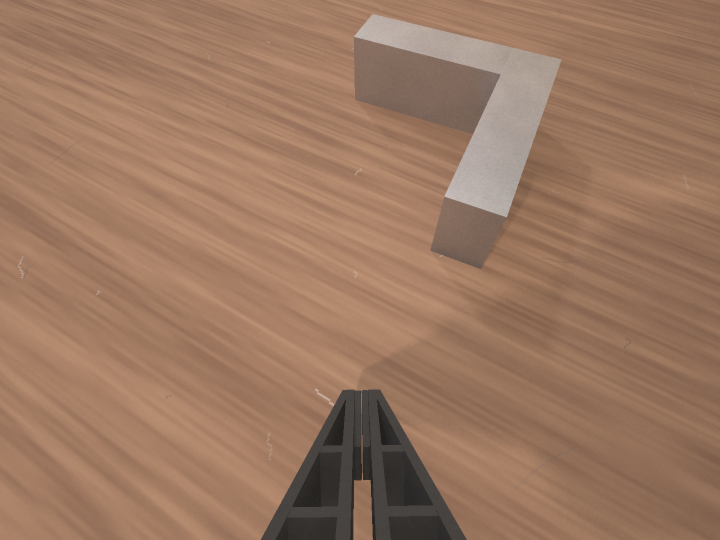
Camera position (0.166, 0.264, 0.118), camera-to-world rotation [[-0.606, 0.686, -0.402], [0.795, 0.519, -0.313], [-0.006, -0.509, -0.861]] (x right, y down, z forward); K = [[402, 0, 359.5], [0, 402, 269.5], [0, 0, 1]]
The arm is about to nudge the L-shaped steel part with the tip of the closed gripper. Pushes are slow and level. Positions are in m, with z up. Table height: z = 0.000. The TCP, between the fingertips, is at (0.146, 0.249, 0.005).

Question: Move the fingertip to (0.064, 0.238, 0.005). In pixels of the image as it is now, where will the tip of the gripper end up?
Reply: (475, 197)

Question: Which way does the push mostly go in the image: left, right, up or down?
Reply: up

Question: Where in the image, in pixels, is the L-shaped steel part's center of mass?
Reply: (465, 117)

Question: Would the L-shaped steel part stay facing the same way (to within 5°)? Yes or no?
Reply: No
